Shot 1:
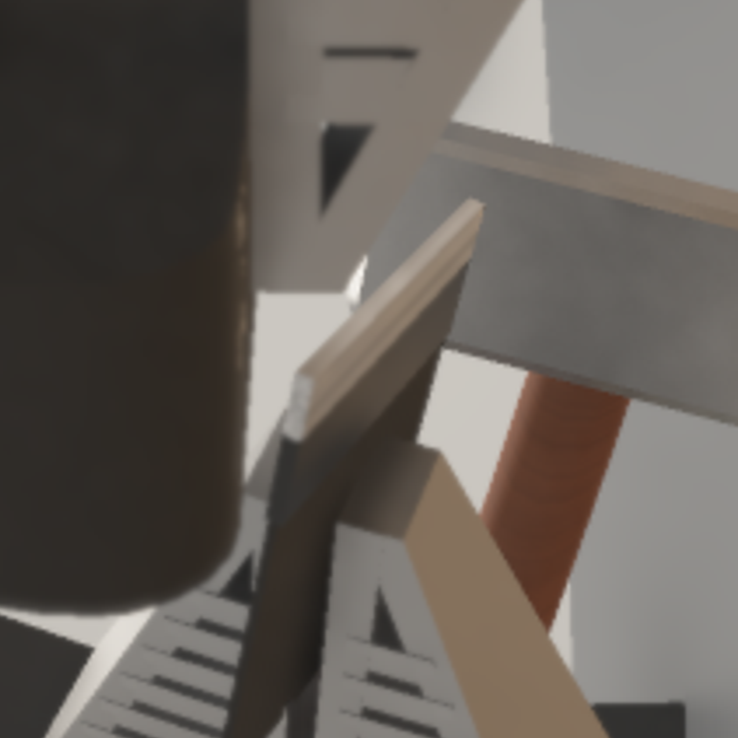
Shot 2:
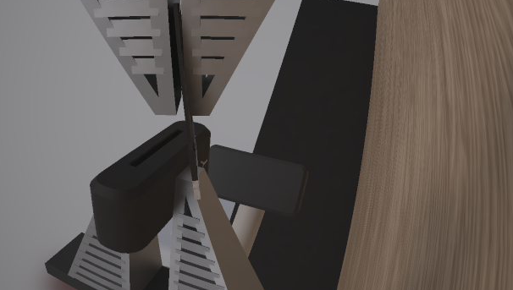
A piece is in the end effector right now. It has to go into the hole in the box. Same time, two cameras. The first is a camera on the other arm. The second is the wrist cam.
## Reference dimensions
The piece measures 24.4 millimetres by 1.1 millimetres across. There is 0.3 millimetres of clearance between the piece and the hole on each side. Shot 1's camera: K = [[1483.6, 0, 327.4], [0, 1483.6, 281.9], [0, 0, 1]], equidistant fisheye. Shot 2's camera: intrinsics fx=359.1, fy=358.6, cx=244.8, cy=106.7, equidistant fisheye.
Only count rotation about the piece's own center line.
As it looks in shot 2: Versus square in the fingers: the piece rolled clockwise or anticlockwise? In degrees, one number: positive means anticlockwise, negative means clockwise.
7
